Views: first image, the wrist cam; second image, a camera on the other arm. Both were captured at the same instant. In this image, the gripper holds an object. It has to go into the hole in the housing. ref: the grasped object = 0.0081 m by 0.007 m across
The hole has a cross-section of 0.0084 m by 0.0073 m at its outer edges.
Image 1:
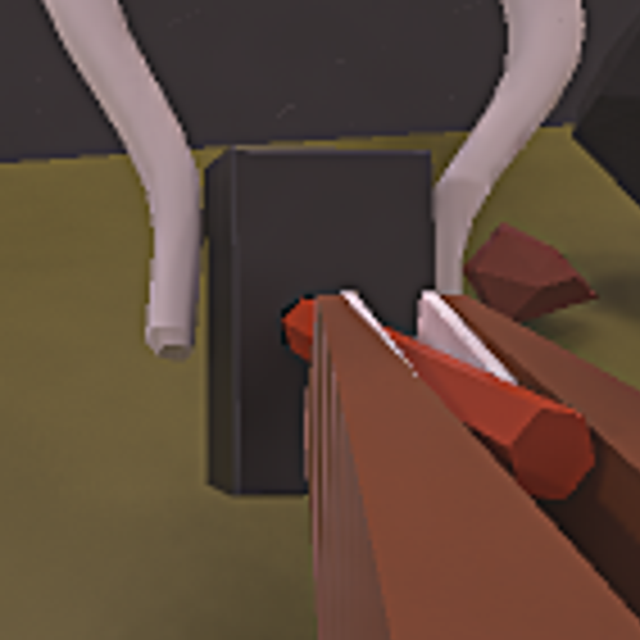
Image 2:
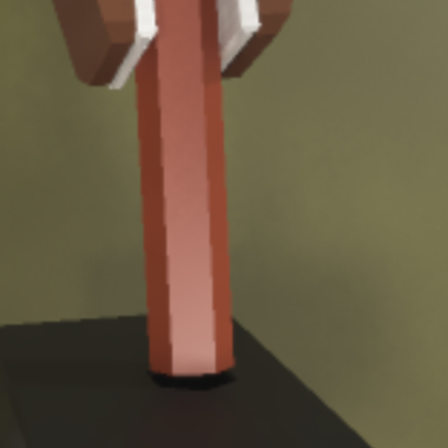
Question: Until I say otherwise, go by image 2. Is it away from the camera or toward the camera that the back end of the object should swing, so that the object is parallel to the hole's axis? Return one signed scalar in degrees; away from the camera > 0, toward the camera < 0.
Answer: -9
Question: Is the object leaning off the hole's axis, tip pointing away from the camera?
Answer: no
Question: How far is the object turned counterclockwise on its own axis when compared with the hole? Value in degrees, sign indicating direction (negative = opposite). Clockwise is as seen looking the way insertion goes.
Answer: +19
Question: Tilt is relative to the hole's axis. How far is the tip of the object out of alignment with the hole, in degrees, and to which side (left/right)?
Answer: 3 degrees, right
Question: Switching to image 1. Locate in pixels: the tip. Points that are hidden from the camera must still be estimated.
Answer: (311, 326)
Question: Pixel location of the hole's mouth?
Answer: (310, 327)
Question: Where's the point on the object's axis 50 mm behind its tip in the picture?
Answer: (446, 397)
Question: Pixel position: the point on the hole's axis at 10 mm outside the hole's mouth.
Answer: (330, 325)
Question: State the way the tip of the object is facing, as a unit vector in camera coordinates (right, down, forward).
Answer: [-0.02, -0.10, 1.00]
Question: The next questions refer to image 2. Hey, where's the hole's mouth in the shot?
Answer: (191, 375)
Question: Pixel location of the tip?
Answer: (191, 368)
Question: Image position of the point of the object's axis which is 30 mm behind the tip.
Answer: (177, 54)
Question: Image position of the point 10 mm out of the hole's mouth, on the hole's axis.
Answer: (191, 276)
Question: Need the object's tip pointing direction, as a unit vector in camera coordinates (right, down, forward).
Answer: [0.06, 0.99, 0.13]
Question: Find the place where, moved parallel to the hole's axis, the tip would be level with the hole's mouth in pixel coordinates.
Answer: (191, 375)
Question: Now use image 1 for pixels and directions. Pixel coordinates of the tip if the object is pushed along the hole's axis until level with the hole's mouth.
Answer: (310, 327)
